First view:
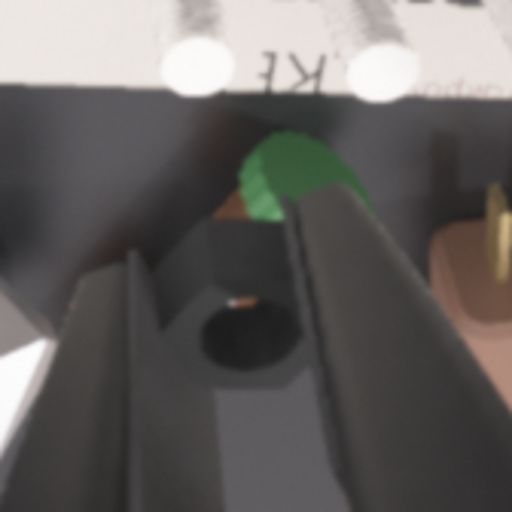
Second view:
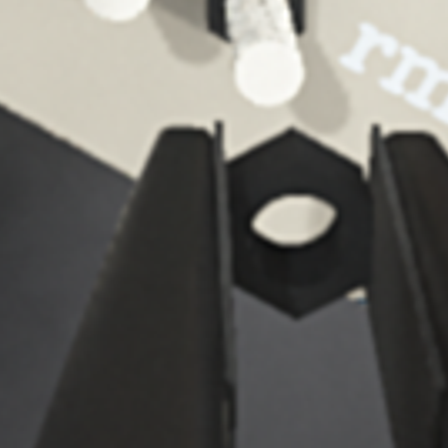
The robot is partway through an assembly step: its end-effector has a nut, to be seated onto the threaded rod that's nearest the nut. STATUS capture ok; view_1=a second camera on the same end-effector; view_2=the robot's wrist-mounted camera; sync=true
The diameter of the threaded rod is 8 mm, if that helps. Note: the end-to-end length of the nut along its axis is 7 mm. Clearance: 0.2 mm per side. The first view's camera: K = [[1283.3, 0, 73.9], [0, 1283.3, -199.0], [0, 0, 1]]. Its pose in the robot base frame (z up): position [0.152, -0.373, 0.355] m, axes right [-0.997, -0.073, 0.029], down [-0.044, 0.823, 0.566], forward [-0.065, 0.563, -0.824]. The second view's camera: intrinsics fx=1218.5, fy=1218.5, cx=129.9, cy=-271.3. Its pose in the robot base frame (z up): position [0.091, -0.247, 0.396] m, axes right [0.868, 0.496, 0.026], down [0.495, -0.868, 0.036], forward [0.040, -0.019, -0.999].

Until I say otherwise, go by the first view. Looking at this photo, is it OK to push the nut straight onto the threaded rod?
Yes. It's lined up and straight, so push it straight on.
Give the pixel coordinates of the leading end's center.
(237, 270)
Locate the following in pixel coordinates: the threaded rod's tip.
(198, 67)
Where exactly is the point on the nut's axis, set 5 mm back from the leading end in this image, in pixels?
(246, 318)
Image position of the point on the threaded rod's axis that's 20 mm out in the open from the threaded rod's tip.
(225, 208)
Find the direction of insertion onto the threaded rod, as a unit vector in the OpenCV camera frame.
[-0.04, -0.46, 0.89]
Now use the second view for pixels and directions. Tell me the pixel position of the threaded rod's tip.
(268, 74)
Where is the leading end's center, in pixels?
(290, 200)
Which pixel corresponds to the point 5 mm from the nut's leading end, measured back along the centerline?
(296, 230)
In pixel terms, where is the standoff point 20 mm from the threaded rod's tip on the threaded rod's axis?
(283, 162)
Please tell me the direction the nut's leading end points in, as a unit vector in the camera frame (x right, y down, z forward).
[0.04, -0.14, 0.99]
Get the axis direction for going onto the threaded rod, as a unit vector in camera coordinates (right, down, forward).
[0.04, -0.15, 0.99]
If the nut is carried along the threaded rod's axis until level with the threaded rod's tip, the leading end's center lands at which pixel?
(268, 73)
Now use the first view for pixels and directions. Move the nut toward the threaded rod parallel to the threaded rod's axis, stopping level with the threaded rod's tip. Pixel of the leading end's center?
(198, 68)
